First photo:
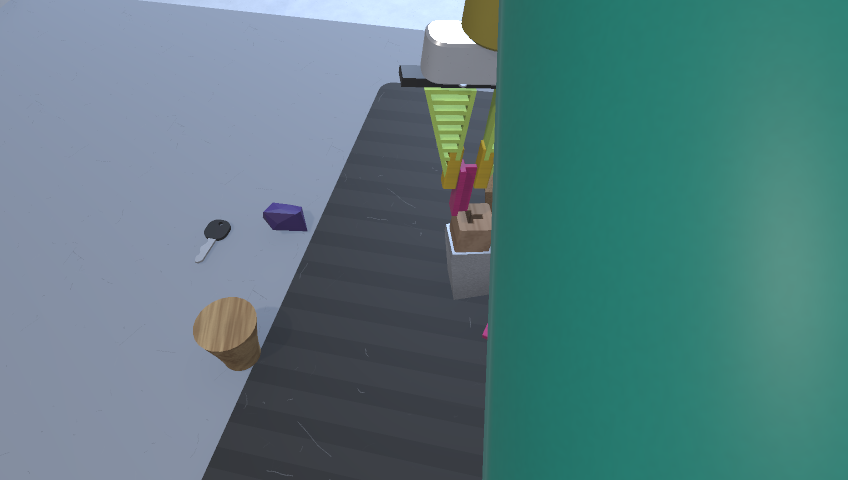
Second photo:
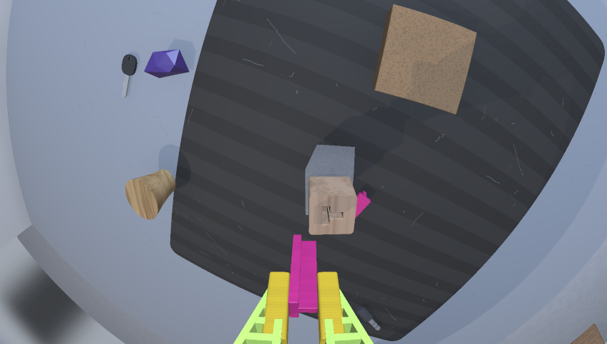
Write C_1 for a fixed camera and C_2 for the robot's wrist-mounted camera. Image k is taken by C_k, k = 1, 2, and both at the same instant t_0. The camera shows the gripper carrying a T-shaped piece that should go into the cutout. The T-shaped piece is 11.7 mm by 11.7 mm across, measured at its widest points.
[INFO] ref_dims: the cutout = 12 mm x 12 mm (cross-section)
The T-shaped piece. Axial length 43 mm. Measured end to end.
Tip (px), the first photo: (458,209)
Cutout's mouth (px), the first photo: (474,216)
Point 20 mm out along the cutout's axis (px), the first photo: (479,197)
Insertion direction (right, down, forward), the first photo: [-0.12, 0.66, 0.75]
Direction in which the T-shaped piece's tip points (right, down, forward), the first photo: [-0.11, 0.63, 0.77]
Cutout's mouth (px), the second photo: (332,215)
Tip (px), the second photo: (304,242)
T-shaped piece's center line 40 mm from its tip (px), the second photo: (303,304)
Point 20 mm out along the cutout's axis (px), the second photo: (336,238)
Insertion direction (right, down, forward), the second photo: [0.00, -0.41, 0.91]
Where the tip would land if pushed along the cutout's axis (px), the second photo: (304,226)
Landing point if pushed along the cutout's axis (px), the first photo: (455,224)
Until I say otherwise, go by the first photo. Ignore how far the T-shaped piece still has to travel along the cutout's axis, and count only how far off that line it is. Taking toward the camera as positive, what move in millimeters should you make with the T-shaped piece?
-12.0 mm
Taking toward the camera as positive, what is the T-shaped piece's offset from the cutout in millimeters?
12.0 mm
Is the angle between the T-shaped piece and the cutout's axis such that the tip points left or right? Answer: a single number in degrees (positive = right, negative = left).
0.5
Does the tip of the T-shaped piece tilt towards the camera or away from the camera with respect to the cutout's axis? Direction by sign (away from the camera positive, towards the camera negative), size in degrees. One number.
2.1
